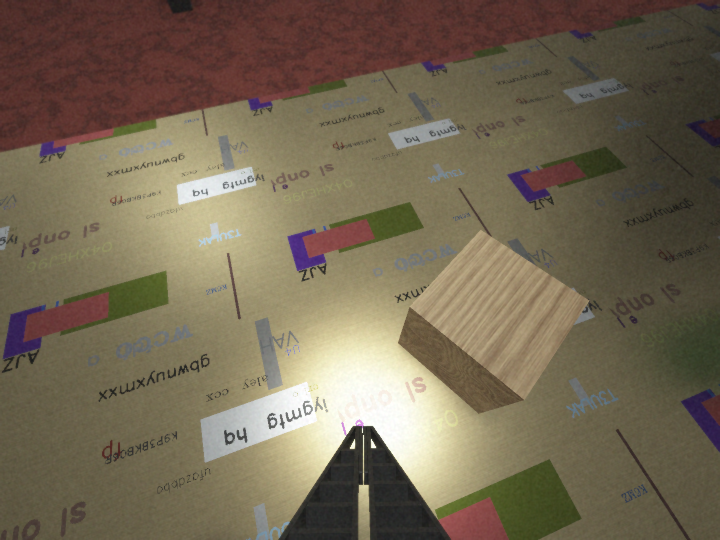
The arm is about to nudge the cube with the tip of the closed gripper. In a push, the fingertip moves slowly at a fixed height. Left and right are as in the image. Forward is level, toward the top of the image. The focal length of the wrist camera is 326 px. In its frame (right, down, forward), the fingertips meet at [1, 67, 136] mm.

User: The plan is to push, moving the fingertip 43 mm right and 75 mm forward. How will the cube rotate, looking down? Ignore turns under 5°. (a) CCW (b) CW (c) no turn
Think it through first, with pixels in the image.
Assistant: The push goes from [362, 430] to [443, 273].
In the image, it goes mostly up.
The center of mass is at [479, 324]. Projected to the push's height, it's at [493, 310].
The push's line passes left of the center of mass.
Pushing up, left of the center of mass, turns it clockwise.
Answer: b
